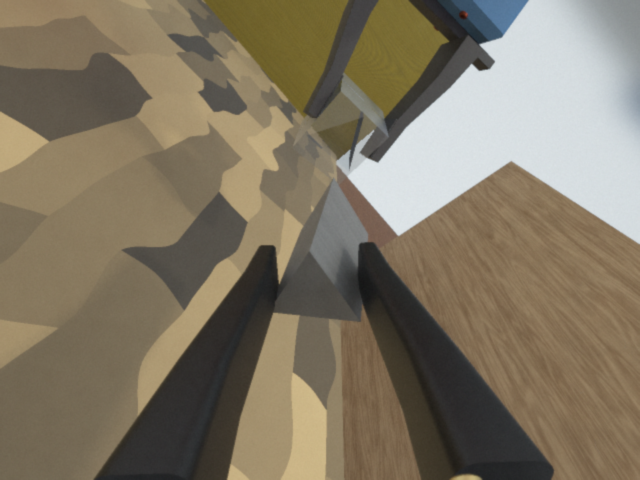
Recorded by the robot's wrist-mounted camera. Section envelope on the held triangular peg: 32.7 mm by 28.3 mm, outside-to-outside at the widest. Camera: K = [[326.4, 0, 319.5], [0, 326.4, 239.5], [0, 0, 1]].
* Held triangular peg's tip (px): (334, 215)
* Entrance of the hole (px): (339, 142)
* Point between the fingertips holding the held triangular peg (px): (317, 265)
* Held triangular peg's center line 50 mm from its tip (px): (314, 287)
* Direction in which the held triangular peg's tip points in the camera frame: [0.17, -0.56, 0.81]
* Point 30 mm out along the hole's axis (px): (337, 165)
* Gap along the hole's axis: 0.0609 m
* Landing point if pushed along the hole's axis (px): (338, 159)

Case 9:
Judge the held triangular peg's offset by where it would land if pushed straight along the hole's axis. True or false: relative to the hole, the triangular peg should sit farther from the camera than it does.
False

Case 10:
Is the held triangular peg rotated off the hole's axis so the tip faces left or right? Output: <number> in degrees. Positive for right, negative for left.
5

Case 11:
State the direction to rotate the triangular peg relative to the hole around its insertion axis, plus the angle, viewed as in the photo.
clockwise, 43°

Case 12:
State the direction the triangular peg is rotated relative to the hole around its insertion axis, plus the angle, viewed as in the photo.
counterclockwise, 43°

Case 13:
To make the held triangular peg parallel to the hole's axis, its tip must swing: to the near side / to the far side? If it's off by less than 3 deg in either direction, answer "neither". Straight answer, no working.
Near side
